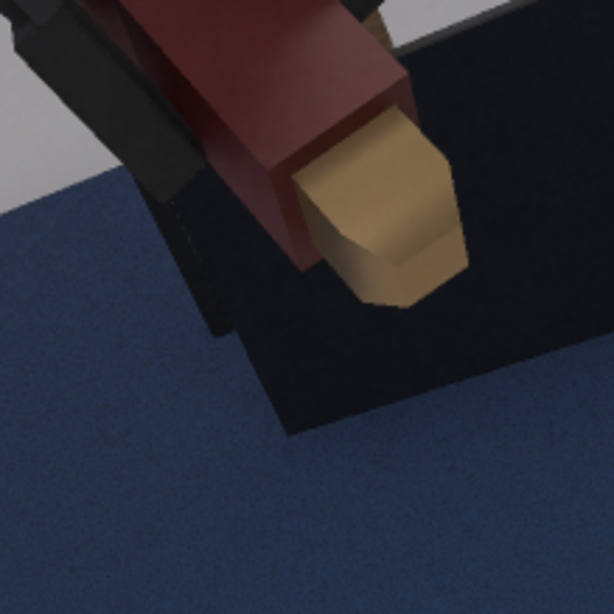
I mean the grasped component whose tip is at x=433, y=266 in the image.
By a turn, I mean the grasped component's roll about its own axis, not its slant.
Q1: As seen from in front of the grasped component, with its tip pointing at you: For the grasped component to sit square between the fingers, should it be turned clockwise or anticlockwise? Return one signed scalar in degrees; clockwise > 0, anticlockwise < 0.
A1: -17
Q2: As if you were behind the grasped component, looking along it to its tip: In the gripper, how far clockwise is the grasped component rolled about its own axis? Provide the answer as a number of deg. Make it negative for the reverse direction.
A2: -17
